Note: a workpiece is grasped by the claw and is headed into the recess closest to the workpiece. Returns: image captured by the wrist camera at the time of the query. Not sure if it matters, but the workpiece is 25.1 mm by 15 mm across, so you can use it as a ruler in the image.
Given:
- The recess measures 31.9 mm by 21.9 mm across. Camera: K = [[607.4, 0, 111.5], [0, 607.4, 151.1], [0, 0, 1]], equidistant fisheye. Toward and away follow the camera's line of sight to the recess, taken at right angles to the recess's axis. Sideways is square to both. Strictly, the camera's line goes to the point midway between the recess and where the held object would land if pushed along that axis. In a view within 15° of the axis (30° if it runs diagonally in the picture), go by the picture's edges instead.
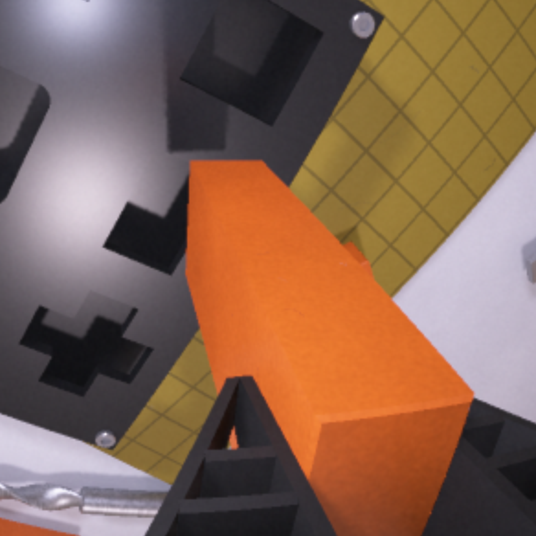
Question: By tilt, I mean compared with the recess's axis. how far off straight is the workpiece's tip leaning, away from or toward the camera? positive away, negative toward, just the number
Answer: +6°
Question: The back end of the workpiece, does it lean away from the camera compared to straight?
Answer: No
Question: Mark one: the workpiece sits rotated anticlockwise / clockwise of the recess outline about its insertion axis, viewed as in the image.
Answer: anticlockwise
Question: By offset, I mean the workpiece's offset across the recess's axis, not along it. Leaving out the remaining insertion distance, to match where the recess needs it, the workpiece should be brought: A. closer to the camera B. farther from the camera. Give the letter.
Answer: B
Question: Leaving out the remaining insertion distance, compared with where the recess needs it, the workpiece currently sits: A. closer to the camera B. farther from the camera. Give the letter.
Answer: A
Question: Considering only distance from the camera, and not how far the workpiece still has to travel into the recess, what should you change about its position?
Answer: Move it farther from the camera
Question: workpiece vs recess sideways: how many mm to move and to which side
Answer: 13 mm, left
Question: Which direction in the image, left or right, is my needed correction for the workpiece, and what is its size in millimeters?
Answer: Left, 13 mm
